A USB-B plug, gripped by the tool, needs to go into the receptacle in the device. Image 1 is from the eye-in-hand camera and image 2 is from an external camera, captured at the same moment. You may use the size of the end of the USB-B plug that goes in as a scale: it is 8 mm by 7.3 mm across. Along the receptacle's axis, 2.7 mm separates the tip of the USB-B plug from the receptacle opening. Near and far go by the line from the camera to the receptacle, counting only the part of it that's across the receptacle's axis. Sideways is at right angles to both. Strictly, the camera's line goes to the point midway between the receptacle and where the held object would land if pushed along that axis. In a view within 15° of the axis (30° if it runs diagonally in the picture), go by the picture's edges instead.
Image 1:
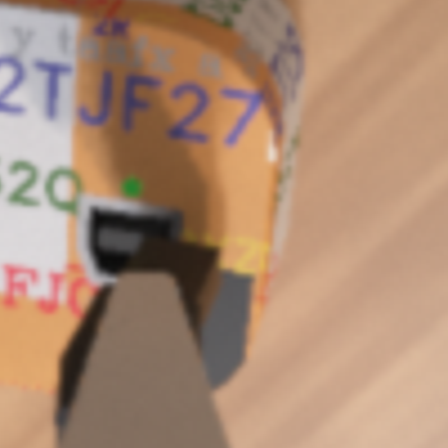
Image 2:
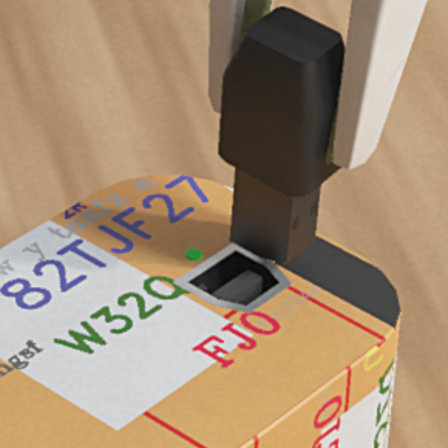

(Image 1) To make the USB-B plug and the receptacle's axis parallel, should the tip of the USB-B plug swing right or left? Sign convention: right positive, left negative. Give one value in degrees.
-2

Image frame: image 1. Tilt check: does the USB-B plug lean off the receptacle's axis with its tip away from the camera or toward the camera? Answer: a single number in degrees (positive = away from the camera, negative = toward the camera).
-5

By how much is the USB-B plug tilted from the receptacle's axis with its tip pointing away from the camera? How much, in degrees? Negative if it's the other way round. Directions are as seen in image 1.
-5

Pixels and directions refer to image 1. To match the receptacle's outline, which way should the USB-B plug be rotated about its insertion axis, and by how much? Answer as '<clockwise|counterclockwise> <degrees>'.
clockwise 4

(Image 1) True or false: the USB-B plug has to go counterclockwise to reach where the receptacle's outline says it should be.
False.

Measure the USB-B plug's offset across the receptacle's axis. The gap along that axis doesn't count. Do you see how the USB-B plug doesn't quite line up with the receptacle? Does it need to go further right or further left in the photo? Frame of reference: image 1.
It needs to go further left.

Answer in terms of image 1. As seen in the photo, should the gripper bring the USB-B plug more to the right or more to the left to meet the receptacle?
It should bring it more to the left.
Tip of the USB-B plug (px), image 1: (183, 271)
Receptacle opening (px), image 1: (128, 246)
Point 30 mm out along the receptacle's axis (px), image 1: (50, 407)
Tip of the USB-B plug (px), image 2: (275, 239)
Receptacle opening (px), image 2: (237, 280)
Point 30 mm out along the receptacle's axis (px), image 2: (247, 55)
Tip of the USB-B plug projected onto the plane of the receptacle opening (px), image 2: (274, 257)
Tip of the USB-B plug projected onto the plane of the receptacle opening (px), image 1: (188, 258)

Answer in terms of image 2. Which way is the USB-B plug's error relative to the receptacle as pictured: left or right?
Right

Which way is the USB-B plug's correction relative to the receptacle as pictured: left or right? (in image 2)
Left

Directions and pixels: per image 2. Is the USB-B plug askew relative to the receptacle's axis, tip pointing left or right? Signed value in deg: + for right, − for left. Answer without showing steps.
-1
